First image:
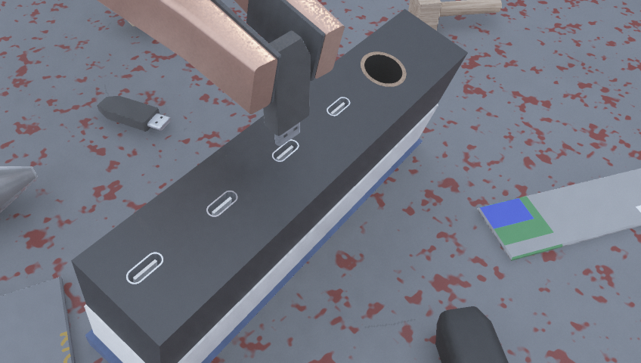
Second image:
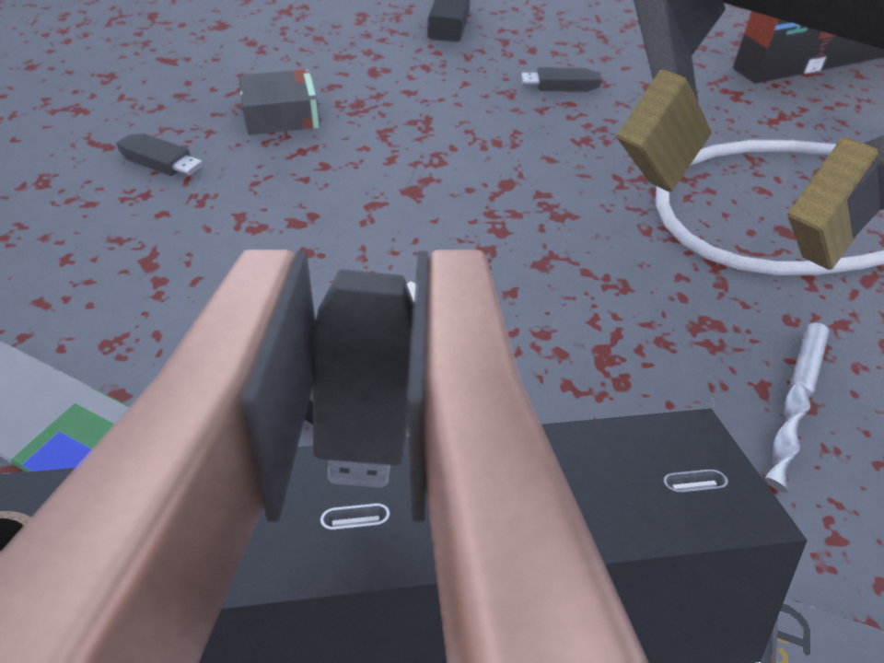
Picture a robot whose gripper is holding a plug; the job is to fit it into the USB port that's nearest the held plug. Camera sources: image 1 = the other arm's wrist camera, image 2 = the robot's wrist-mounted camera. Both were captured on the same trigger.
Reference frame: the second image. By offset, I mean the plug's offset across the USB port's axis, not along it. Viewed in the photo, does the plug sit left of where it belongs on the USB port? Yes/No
No
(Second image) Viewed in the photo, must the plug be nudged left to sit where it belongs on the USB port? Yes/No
Yes
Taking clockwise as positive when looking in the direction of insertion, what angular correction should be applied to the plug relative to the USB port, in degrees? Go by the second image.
-8°
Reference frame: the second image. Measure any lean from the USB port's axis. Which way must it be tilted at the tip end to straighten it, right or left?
right
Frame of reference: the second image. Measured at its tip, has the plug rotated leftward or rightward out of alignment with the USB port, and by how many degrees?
Leftward, 6°
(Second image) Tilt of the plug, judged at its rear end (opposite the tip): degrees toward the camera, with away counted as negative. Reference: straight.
9°
